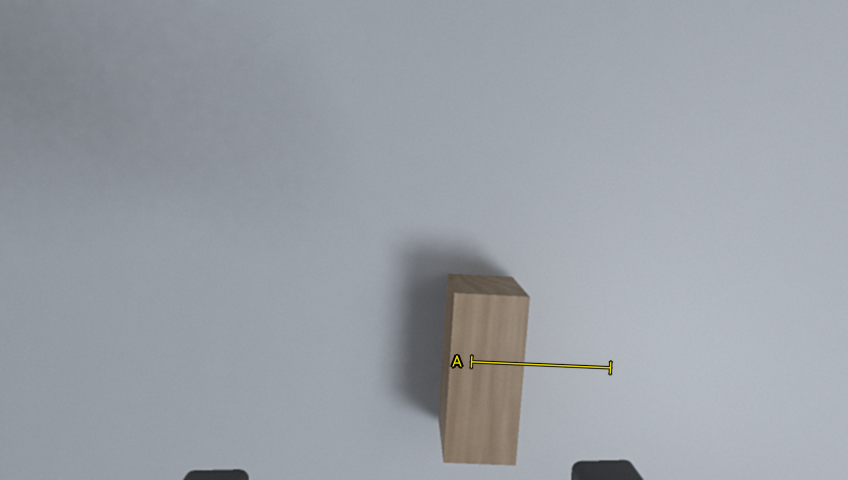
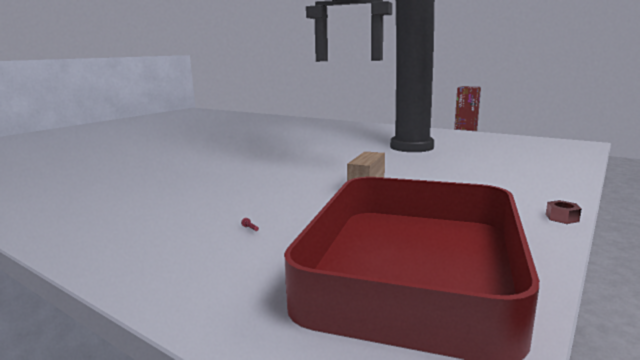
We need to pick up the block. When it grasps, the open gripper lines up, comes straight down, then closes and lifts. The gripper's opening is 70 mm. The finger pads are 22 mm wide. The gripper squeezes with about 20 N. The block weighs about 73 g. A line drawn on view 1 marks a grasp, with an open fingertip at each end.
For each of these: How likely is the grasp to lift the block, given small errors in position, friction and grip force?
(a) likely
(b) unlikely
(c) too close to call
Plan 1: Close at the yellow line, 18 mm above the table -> b
